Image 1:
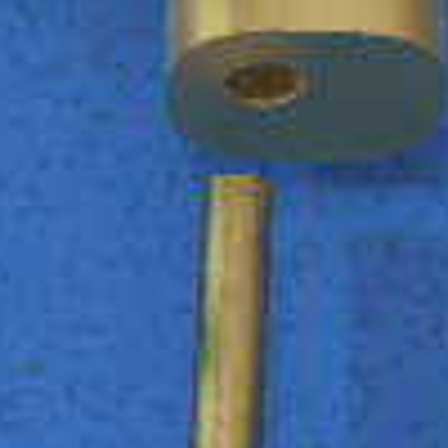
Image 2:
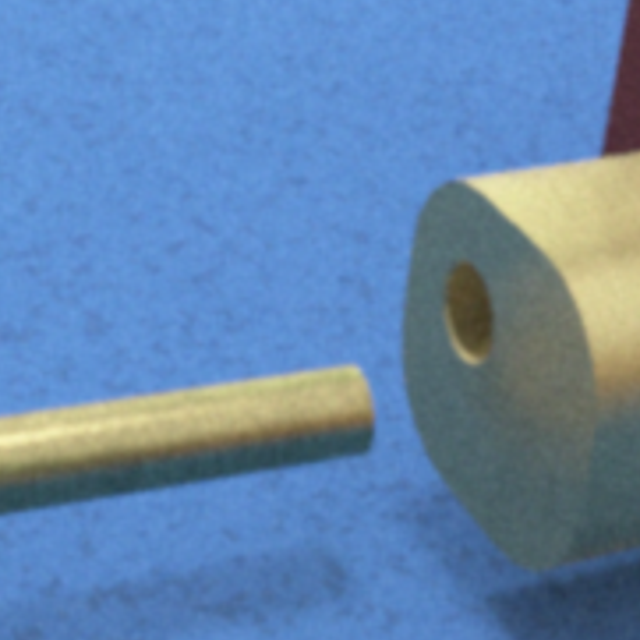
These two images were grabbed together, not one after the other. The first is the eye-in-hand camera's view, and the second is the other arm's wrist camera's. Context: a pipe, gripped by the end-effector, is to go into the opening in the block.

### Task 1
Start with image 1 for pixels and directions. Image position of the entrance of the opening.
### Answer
(264, 84)
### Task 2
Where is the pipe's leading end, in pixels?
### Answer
(237, 190)
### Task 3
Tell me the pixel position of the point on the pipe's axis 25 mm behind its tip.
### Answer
(227, 405)
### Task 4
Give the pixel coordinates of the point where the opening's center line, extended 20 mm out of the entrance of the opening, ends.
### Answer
(266, 255)
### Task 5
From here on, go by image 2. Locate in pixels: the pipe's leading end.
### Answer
(356, 409)
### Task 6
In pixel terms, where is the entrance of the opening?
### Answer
(467, 311)
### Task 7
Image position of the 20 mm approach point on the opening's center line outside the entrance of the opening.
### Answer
(237, 352)
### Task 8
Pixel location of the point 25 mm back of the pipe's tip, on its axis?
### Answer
(59, 456)
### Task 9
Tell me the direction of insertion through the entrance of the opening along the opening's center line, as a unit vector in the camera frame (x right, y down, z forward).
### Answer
[0.90, -0.16, 0.41]
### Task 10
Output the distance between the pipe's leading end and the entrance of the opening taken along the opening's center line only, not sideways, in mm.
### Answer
7.8 mm
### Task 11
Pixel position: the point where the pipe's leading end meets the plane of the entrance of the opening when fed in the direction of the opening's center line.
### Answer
(439, 393)
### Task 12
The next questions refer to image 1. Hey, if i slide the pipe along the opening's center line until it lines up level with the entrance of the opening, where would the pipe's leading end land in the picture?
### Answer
(237, 128)
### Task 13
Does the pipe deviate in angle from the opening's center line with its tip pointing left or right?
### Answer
right
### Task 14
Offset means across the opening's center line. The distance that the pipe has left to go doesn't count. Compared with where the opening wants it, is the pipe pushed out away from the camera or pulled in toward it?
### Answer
Pushed out
